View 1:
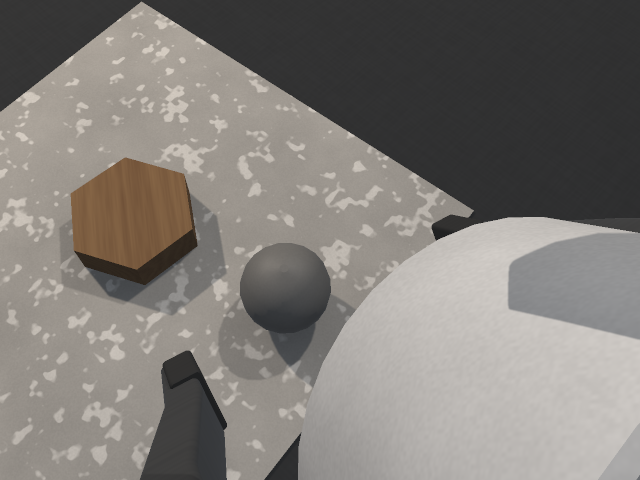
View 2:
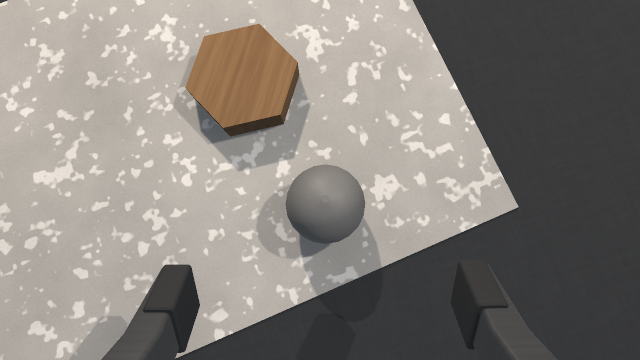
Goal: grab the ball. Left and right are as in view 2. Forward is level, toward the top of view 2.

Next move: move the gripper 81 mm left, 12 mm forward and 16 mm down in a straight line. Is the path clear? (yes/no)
yes
